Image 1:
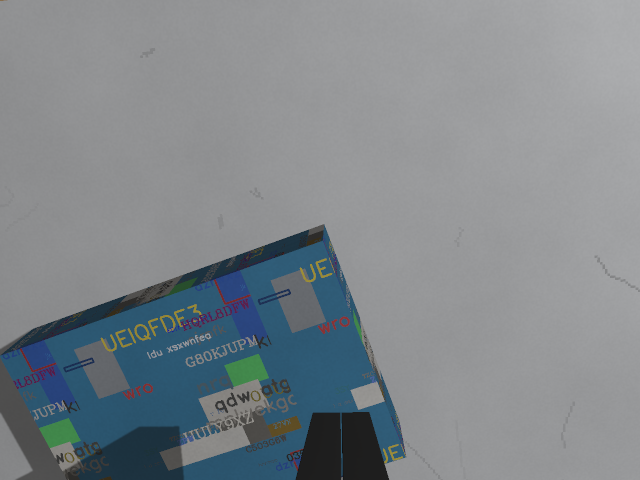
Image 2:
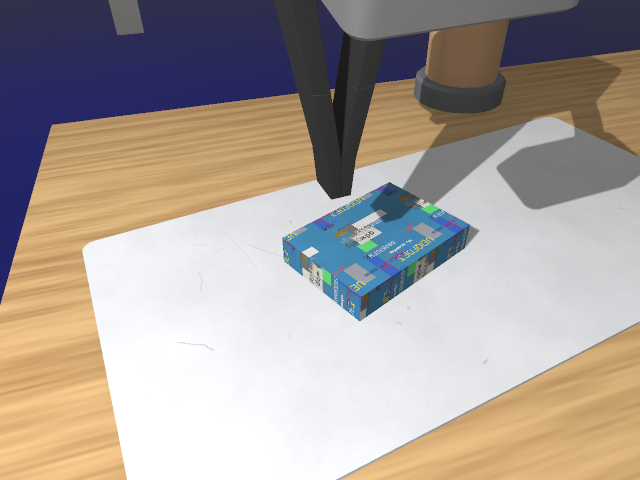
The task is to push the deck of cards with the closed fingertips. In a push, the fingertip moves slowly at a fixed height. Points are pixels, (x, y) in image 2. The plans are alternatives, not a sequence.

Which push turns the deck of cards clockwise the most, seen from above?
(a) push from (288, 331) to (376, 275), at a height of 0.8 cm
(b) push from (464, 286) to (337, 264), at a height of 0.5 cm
(b)

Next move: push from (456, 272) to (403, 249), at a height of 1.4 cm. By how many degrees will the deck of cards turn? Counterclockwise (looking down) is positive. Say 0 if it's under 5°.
0

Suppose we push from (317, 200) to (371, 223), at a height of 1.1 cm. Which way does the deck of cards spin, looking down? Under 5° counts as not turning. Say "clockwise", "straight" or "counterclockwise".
clockwise

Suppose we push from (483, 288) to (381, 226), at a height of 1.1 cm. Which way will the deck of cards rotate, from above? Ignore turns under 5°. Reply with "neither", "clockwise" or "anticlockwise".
anticlockwise

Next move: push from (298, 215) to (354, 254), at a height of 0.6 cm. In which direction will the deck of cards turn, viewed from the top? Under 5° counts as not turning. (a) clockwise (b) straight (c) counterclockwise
c

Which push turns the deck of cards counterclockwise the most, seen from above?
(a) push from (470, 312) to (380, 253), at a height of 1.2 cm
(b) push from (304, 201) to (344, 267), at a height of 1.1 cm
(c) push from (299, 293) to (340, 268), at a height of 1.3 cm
(b)

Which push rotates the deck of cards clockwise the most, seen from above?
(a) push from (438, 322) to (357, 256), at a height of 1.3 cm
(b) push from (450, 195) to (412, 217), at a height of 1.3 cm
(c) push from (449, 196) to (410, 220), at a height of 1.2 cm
(a)

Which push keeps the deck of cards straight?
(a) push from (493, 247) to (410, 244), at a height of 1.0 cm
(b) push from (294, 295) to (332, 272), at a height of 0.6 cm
(b)

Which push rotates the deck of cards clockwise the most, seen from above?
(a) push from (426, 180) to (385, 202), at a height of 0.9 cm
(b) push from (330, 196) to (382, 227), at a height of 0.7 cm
(b)
